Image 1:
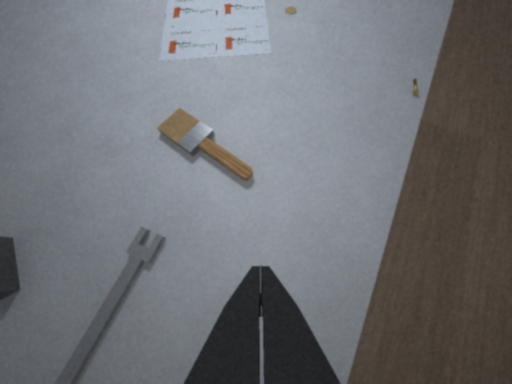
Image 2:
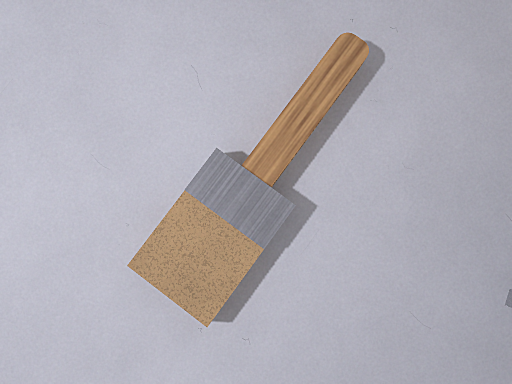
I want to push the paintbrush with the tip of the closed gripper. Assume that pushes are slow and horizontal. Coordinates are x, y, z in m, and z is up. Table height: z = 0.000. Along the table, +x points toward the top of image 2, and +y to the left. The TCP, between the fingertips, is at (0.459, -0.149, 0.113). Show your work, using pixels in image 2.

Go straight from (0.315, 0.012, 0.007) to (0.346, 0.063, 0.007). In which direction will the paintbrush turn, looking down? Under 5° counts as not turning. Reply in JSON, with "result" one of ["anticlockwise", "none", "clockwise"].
Center of mass: (248, 187)
Path: (272, 294) to (169, 231)
Looking along the push, its line passes 0.039 m left of the center of mass.
Pushing on the left turns it clockwise.
Answer: {"result": "clockwise"}
